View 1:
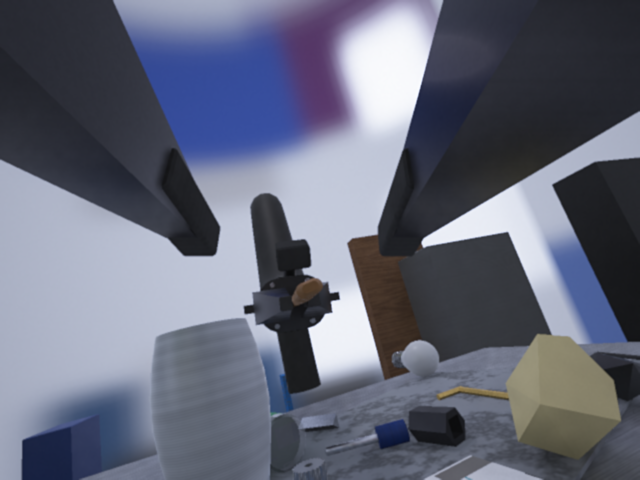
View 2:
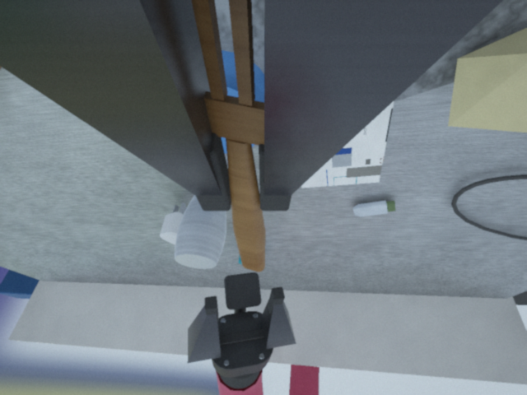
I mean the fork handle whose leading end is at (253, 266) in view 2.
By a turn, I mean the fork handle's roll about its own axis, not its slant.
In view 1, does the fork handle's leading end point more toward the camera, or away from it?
Toward

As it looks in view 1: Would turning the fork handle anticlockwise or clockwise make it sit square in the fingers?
Clockwise

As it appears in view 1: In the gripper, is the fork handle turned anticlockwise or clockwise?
Anticlockwise

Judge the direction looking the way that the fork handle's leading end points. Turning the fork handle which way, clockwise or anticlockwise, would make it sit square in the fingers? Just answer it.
Anticlockwise

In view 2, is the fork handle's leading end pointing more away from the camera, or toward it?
Away
